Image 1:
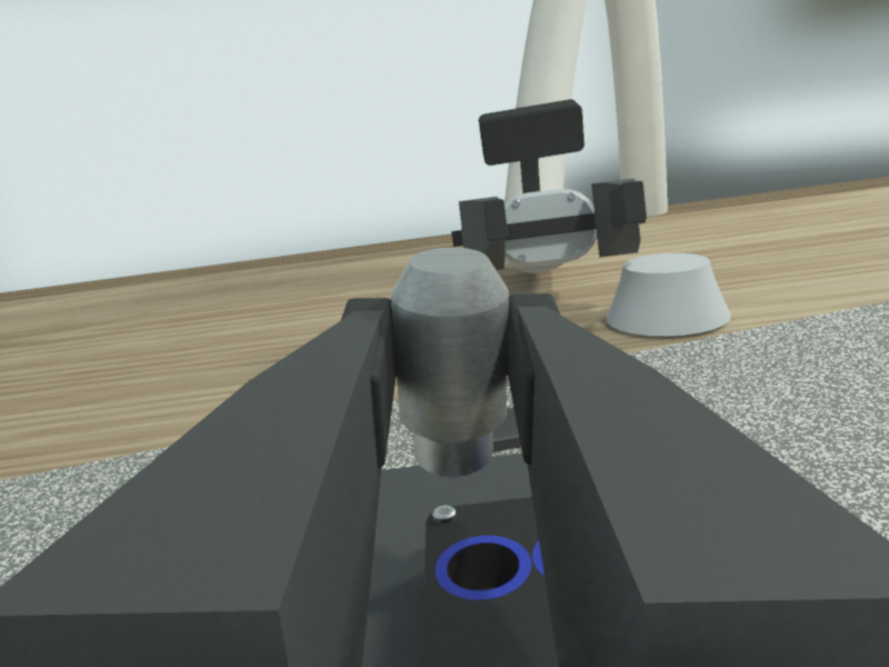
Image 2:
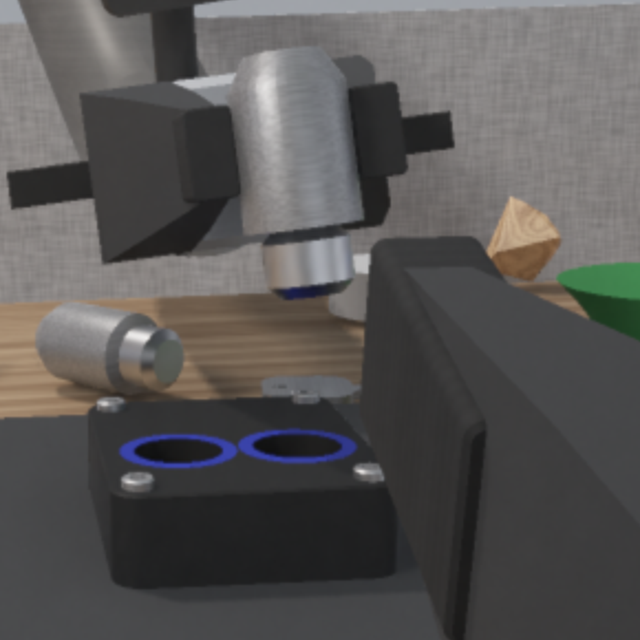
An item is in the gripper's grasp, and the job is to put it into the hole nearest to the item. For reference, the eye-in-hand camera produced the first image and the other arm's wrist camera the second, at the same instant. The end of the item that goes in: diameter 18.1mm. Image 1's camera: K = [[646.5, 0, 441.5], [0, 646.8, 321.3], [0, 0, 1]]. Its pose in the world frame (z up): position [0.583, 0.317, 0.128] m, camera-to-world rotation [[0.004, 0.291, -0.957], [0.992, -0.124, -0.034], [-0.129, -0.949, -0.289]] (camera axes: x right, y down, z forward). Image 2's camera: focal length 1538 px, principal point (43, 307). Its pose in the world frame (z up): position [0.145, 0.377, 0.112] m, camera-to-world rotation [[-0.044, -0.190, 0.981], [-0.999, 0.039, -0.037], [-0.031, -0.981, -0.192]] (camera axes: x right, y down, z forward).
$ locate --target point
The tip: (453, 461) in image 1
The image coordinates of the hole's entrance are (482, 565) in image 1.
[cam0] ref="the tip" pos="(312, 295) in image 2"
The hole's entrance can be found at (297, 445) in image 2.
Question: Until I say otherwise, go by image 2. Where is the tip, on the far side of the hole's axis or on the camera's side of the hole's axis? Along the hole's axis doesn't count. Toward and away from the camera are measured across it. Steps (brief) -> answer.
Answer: Image 2: tip at (312, 295), hole at (297, 445)
Image 1: tip at (453, 461), hole at (482, 565)
Let g be the gap along the axis, d the offset away from image 2's camera, and s the offset to the right in image 2
s ≈ 3.0 mm
In image 2 it looks 30.4 mm out along the axis: 0.96 g + 0.28 d = 30.4
In image 1 it looks 23.2 mm out along the axis: 0.79 g - 0.6 d + 0.14 s = 23.2
Solving: g = 30.9 mm, d = 2.7 mm
Final answer: Far side
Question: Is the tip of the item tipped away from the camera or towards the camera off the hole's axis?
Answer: Towards
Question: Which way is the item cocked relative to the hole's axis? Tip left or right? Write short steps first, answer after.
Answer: Tip at (312, 295)
30 mm back along its center line: (293, 148)
If it were straight, that would be at (312, 147)
The difference has a component of 19.2 px left
At about 5.06 px/mm, that's 19.2 / 5.06 = 3.8 mm
Its top leans asin(3.8 / 30) = 7° that way, so its tip points right
Final answer: Right
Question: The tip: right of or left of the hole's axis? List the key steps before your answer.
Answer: Tip at (312, 295), hole at (297, 445)
Gap along the axis ≈ 30.9 mm
Pushed straight in, it lands at (311, 442)
Its miss has a component of 14.9 px right
Scale that way ≈ 4.92 px/mm
Offset = 14.9 / 4.92 = 3.0 mm
Final answer: Right
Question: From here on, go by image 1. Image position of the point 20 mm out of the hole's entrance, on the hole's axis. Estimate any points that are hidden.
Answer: (473, 495)
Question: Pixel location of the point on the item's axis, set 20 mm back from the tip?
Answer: (451, 386)
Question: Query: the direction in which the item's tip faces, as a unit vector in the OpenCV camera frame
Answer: [0.03, 0.91, 0.42]
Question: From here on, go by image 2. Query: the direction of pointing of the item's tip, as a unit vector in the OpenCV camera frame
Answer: [0.14, 0.99, 0.06]
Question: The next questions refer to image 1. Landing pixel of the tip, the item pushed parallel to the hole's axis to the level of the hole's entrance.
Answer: (469, 572)
